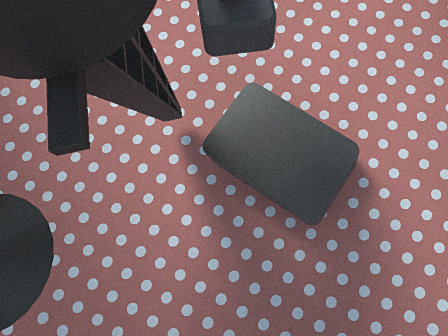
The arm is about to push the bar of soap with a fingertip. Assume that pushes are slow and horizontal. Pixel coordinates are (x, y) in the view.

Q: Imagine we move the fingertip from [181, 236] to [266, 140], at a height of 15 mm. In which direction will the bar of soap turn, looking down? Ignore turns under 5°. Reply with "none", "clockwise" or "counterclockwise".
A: clockwise
